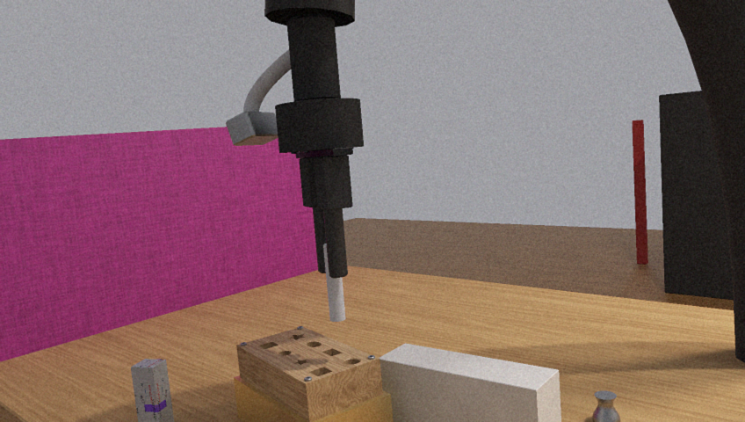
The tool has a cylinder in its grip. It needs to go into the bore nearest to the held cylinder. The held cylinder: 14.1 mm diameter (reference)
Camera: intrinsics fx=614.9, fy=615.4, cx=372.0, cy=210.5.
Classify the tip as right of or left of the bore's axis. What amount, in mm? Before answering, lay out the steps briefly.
Tip at [337, 319], bore at [352, 361]
Gap along the axis ≈ 39.2 mm
Pushed straight in, it lands at [341, 361]
Its miss has a component of 10.2 px left
Scale that way ≈ 1.1 px/mm
Offset = 10.2 / 1.1 = 9.3 mm
Answer: 9.3 mm left
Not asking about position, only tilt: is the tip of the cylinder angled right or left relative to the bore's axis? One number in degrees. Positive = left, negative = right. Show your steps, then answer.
Tip at [337, 319]
30 mm back along its center line: [334, 286]
If it were straight, that would be at [334, 287]
The difference has a component of 0.2 px right
At about 1.12 px/mm, that's 0.2 / 1.12 = 0.2 mm
Its top leans asin(0.2 / 30) = 0° that way
Answer: 0
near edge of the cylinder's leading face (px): [337, 321]
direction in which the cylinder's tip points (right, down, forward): [0.08, 0.99, 0.10]
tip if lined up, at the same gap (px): [348, 319]
